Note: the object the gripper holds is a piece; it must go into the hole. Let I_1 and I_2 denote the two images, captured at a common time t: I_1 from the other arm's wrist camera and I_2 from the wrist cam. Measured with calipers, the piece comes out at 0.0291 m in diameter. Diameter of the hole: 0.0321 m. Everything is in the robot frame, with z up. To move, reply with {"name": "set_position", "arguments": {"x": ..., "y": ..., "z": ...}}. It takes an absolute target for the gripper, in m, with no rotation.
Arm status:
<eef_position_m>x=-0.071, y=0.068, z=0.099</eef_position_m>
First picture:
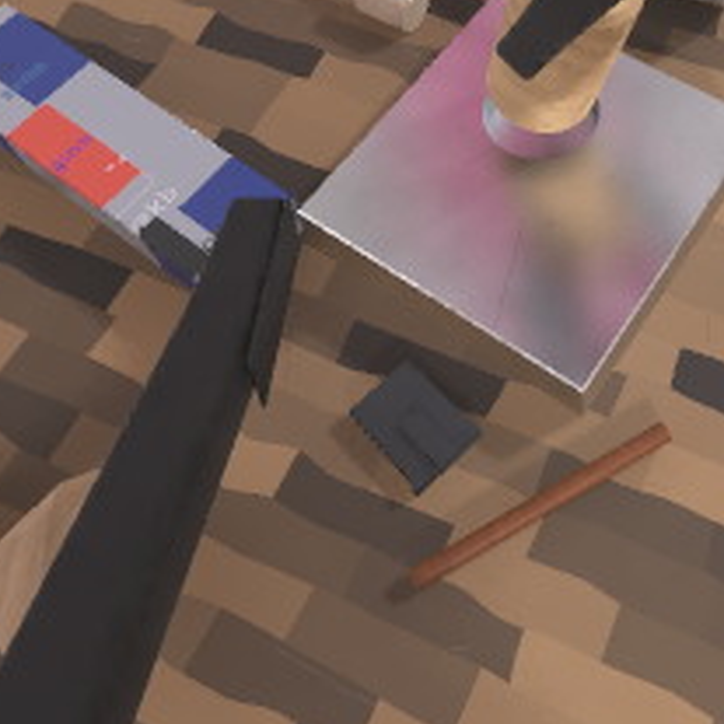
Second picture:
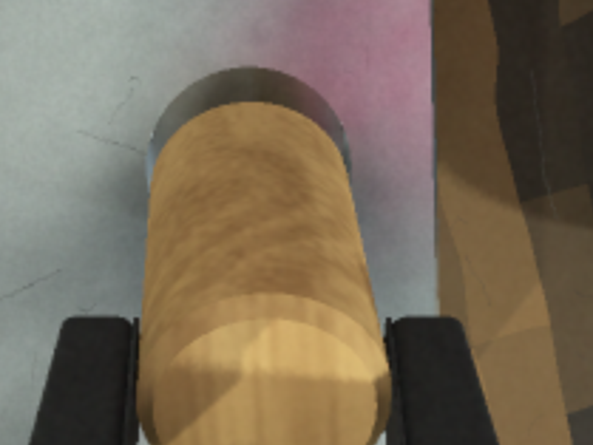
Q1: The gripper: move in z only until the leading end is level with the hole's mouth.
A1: {"name": "set_position", "arguments": {"x": -0.071, "y": 0.068, "z": 0.088}}
